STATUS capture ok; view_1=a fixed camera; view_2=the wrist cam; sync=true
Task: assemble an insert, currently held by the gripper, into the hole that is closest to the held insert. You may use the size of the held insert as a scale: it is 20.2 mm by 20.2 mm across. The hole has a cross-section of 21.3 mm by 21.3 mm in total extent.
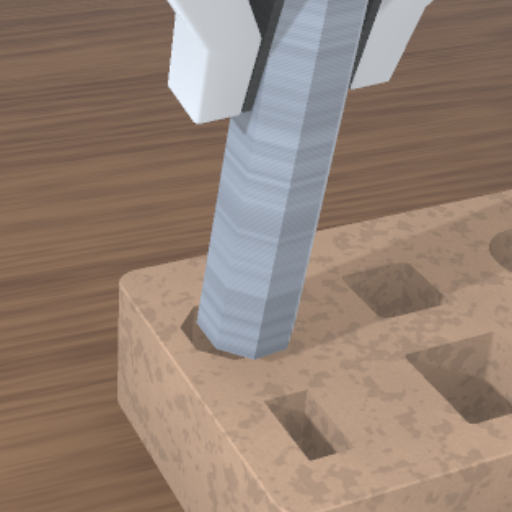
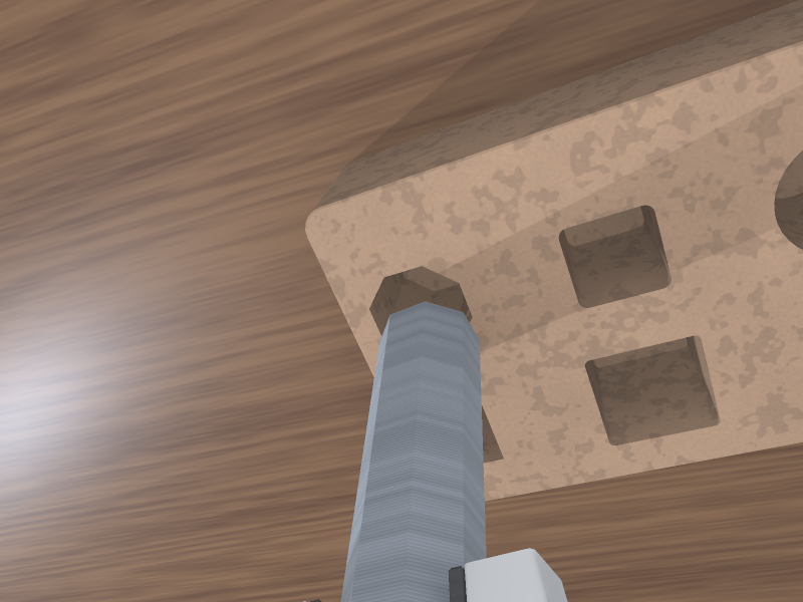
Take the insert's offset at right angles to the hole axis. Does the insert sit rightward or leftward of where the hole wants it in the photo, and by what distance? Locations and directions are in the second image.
Rightward, 3 mm
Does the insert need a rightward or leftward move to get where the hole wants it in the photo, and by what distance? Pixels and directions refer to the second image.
Leftward, 3 mm
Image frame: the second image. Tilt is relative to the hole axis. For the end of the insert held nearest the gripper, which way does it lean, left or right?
right
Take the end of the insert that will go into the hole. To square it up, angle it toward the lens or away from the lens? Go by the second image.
Away from the lens
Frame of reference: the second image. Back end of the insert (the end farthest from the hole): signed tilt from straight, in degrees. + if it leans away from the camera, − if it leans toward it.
8.0°
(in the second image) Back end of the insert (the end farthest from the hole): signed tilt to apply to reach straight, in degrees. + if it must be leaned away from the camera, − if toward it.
-8.0°
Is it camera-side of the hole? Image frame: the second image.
No.
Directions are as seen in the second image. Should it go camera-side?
Yes.
